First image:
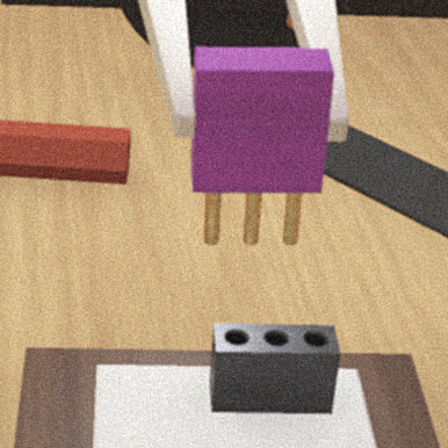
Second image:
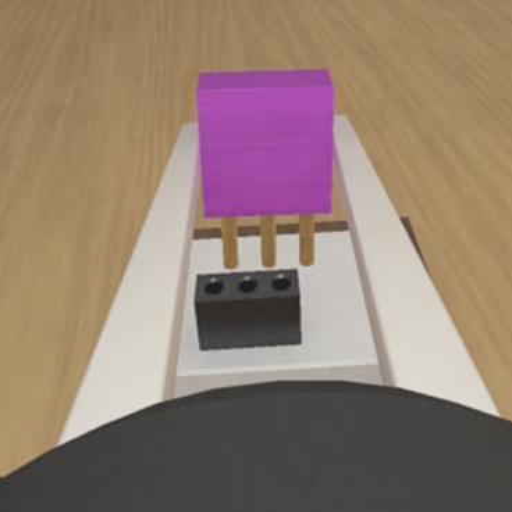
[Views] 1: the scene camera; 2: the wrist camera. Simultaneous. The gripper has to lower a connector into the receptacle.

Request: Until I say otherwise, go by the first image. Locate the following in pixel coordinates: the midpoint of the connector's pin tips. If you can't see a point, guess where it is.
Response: x=250, y=240
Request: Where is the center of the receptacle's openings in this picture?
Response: x=276, y=337
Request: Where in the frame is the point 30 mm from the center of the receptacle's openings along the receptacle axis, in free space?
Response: x=290, y=212
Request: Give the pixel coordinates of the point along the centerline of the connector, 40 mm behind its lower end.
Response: x=262, y=69
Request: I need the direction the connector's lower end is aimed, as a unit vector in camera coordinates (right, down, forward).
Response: [-0.02, 0.86, 0.51]
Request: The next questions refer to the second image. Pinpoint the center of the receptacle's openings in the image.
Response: x=247, y=284
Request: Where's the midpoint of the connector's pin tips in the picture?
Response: x=268, y=263
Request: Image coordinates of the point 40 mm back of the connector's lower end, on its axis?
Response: x=265, y=90
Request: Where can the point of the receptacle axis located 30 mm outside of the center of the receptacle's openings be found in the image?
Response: x=239, y=180
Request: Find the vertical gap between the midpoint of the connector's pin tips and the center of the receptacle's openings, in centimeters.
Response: 1.61 cm
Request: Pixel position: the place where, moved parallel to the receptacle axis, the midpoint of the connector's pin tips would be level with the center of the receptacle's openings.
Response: x=271, y=318
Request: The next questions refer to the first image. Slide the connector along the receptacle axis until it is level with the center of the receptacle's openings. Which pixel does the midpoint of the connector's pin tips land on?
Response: x=244, y=304
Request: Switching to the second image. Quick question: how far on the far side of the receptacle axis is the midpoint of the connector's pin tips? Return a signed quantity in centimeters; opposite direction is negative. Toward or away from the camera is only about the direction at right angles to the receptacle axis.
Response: -1.08
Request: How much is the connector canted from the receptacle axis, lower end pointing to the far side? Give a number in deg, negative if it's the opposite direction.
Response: -3
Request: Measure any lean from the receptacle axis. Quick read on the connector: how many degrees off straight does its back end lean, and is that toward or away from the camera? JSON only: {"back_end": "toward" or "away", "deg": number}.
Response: {"back_end": "away", "deg": 3}
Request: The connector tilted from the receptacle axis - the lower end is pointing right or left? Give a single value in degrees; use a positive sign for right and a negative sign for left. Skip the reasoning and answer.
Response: -2
